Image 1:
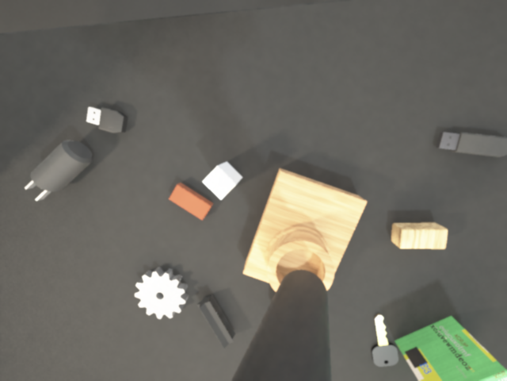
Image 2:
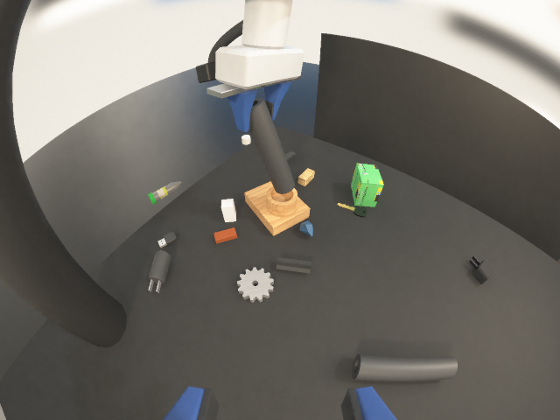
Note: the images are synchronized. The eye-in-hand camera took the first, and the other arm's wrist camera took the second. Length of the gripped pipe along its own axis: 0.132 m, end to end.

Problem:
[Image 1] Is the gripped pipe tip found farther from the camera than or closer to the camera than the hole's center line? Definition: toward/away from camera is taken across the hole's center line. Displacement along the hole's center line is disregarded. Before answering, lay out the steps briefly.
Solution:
Image 1: tip at (302, 293), hole at (300, 272)
Image 2: tip at (284, 186), hole at (282, 194)
Let g be the gap along the axis, d the offset away from image 1's camera, and s the offset to the right in image 1
s ≈ -1.3 mm
In image 1 it looks 13.0 mm out along the axis: 0.49 g + 0.87 d + 0.01 s = 13.0
In image 2 it looks 11.1 mm out along the axis: 0.73 g - 0.28 d + 0.62 s = 11.1
Solving: g = 18.1 mm, d = 4.7 mm
Final answer: Farther

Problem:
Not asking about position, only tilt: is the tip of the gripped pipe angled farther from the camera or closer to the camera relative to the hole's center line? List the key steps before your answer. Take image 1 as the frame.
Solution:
Tip at (302, 293)
50 mm back along its center line: (293, 335)
If it were straight, that would be at (316, 362)
The difference has a component of 25.2 px closer to the camera
At about 1.98 px/mm, that's 25.2 / 1.98 = 12.7 mm
Its rear end leans asin(12.7 / 50) = 15° that way, so its tip points farther from the camera
Final answer: Farther
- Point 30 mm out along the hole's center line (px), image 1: (305, 298)
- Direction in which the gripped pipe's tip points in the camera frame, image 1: [0.27, 0.03, 0.96]
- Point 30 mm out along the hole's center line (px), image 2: (282, 178)
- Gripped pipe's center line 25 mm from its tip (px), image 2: (279, 173)
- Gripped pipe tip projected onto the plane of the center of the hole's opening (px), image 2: (284, 195)
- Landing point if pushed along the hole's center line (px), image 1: (299, 278)
